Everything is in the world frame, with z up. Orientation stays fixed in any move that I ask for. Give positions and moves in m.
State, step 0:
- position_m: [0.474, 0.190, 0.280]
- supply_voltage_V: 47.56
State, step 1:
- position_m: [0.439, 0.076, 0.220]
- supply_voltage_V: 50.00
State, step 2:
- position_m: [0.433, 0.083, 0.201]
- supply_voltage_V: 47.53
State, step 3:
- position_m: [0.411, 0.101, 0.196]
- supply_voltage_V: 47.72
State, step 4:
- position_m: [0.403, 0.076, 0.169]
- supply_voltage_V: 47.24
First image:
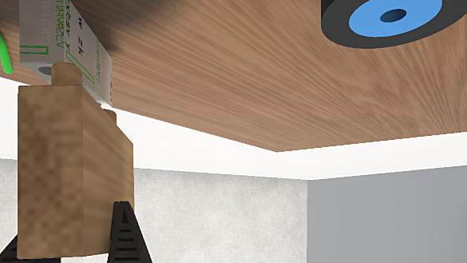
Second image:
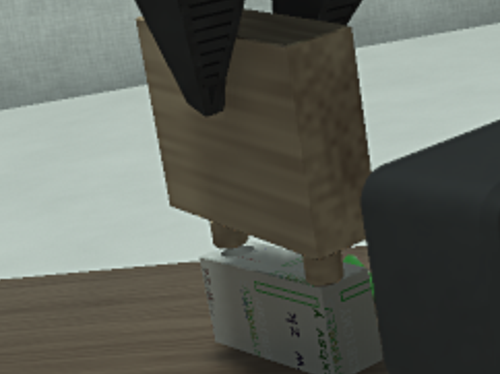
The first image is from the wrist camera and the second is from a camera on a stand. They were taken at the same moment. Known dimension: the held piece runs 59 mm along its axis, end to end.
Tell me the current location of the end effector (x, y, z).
[0.403, 0.076, 0.169]
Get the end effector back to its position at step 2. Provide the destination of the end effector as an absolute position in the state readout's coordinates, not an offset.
[0.433, 0.083, 0.201]
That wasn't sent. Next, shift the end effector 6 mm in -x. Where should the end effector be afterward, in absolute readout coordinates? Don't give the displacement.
[0.397, 0.076, 0.169]
